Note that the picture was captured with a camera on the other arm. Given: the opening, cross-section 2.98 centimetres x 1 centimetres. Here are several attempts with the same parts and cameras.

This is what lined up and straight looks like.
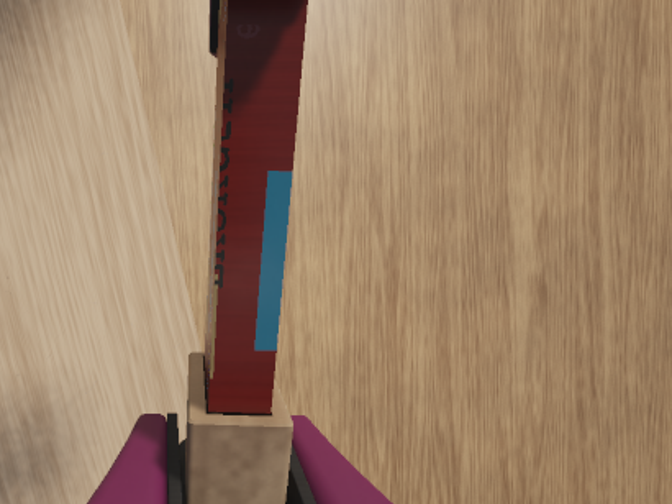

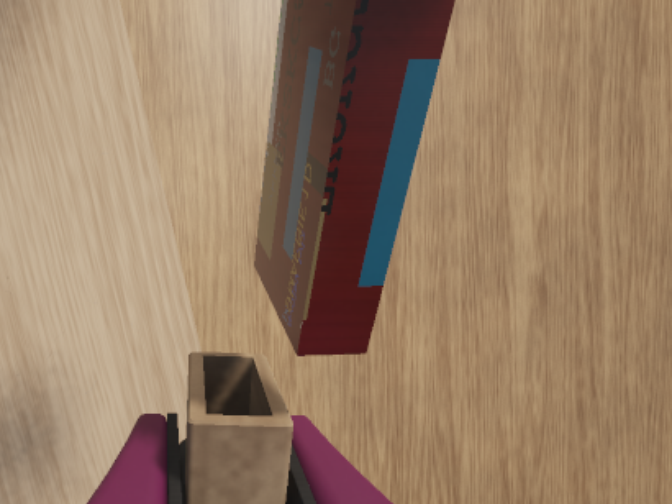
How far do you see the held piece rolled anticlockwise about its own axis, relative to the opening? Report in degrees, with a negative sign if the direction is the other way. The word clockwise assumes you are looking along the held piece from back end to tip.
+6

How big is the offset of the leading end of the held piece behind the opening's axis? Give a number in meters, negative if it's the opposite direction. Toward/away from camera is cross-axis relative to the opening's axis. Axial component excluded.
-0.0054

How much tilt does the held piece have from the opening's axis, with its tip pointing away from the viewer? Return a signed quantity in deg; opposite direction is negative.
+15

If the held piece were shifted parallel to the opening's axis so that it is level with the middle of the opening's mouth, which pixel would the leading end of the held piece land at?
(292, 397)

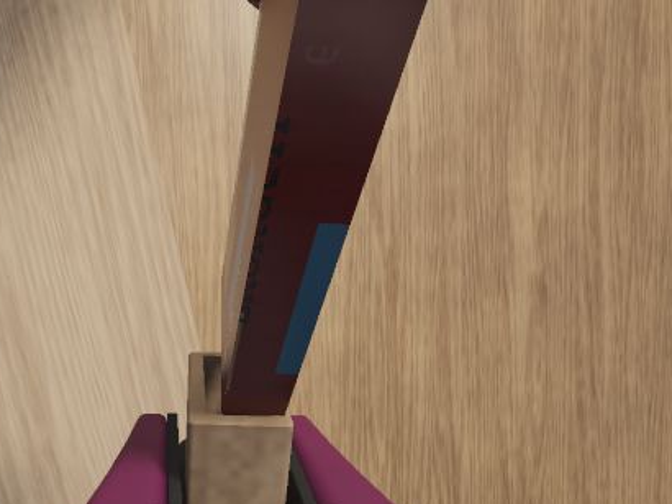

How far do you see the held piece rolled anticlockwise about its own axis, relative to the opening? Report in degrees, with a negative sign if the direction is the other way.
0

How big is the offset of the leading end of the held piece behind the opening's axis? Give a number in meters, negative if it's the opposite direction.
-0.0023

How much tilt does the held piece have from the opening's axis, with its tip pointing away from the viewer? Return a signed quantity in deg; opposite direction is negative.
+31

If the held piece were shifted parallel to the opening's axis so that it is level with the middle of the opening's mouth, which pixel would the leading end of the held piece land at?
(246, 387)

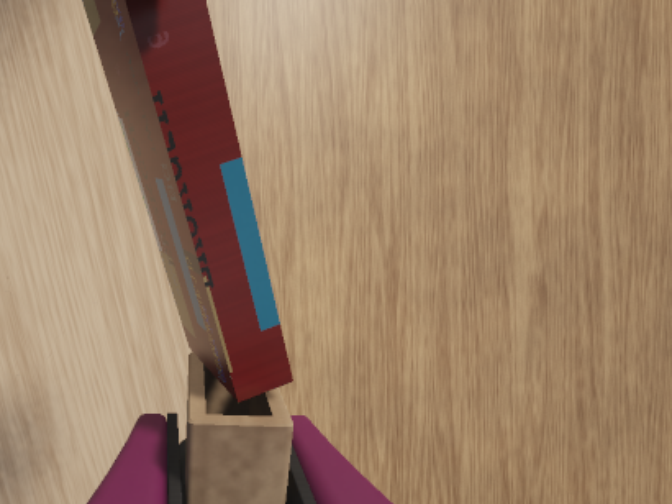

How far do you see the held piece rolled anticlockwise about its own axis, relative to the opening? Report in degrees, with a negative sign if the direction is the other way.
+15

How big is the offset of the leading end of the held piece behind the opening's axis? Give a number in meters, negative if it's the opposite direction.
+0.0036

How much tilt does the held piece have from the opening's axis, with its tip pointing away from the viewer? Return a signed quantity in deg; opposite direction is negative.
+7

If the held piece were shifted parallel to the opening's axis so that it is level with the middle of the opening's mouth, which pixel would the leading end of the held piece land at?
(234, 374)

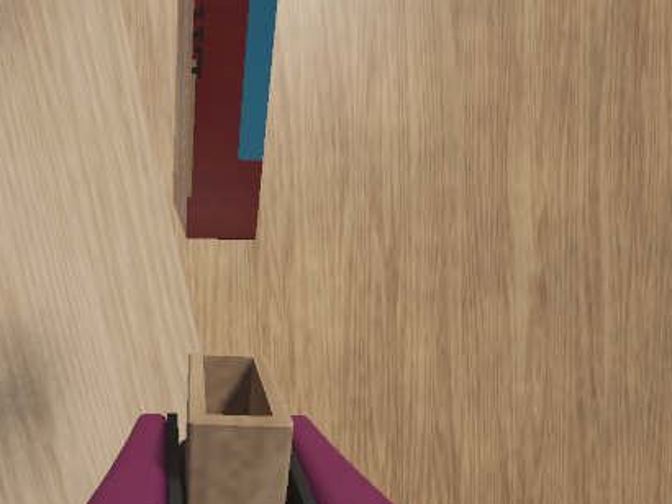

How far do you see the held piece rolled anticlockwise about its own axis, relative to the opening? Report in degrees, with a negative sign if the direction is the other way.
+6

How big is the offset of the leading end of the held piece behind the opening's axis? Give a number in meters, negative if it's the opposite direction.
-0.0011

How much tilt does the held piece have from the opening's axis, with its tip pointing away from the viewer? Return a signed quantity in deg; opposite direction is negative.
+7

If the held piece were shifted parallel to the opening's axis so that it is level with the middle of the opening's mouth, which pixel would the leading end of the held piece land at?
(201, 382)

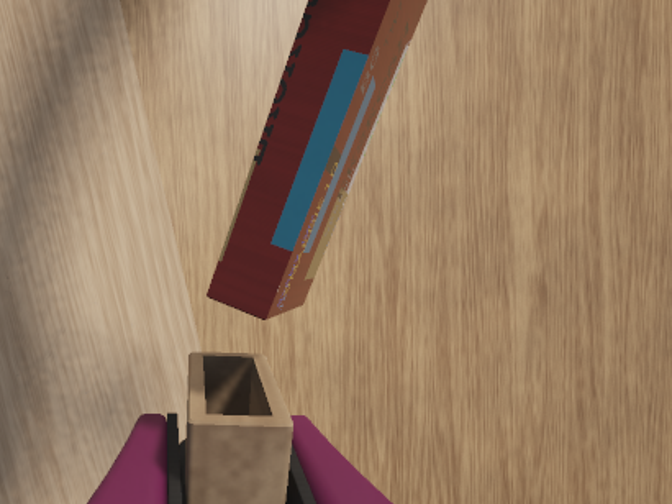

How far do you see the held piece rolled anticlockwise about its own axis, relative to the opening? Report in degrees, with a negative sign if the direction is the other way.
-22

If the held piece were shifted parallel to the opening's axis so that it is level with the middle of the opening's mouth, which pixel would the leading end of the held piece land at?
(254, 382)

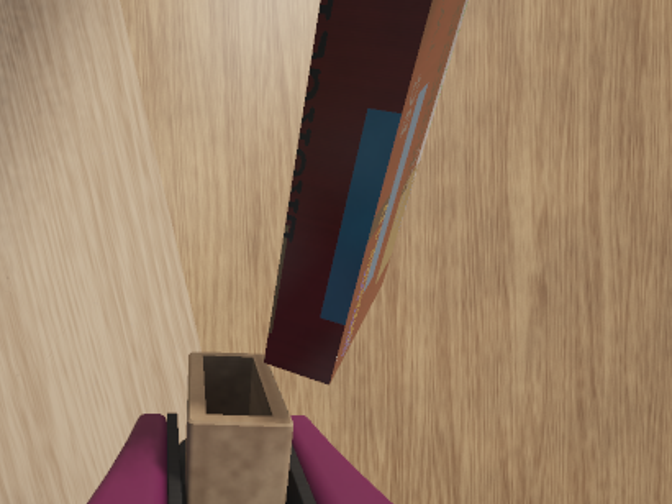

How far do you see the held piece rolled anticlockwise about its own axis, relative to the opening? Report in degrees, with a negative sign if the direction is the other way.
-27

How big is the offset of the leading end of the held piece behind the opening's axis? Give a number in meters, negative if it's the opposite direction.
-0.0052

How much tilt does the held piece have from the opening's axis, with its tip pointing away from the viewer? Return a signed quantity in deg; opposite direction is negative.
+21

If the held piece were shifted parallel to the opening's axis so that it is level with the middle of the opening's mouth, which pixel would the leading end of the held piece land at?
(318, 399)
